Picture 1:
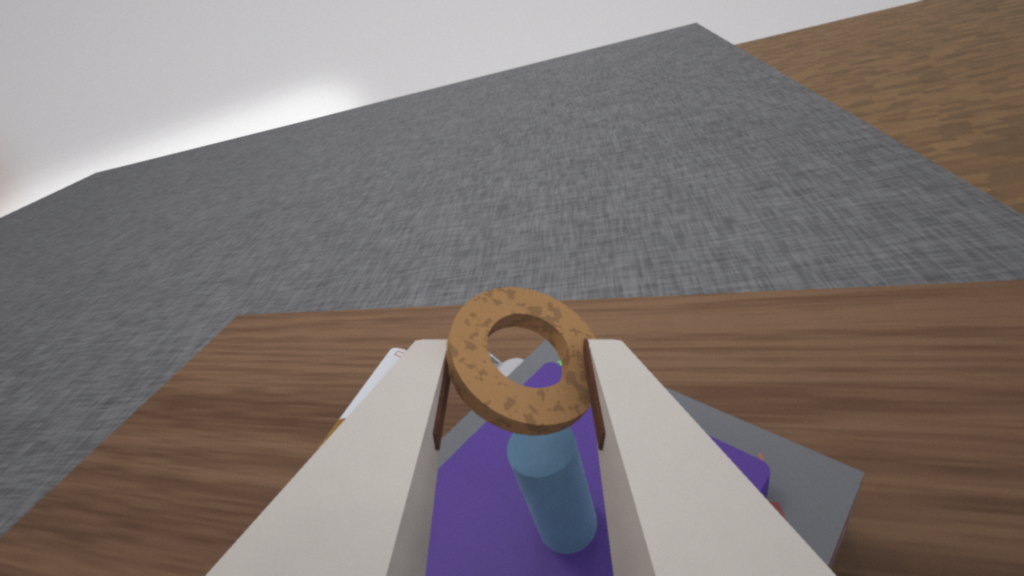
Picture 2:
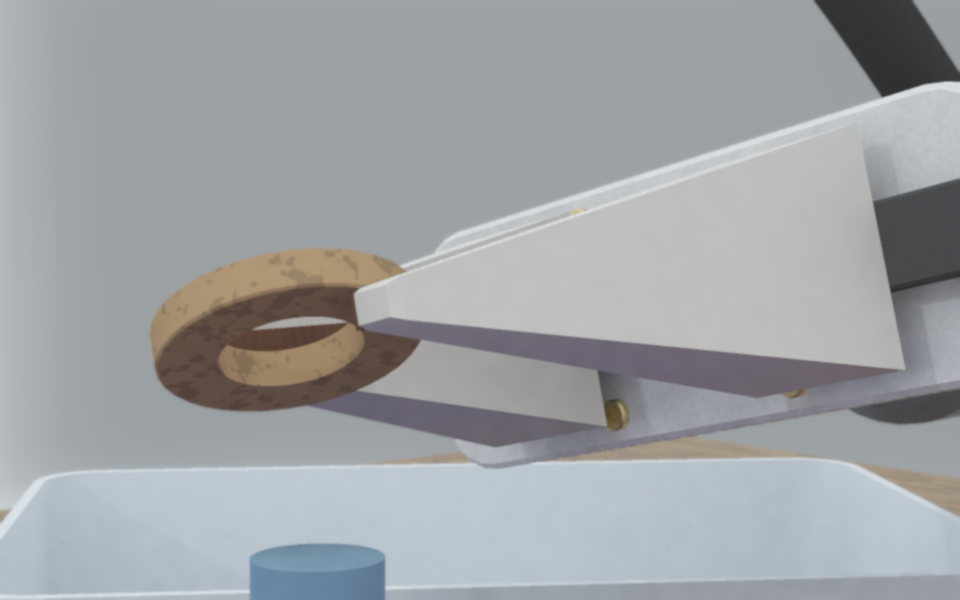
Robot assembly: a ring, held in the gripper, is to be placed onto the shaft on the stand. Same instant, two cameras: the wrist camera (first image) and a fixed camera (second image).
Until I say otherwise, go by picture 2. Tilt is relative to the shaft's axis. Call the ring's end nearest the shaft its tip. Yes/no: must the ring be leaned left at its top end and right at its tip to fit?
no

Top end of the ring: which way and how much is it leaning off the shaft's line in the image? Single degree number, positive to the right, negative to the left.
-9°

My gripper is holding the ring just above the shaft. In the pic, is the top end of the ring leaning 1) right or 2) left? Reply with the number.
2

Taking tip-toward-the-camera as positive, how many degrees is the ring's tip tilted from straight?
32 degrees

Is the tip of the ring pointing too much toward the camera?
Yes

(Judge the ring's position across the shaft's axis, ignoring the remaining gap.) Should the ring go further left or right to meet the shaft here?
right

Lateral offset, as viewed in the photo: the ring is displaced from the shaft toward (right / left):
Left
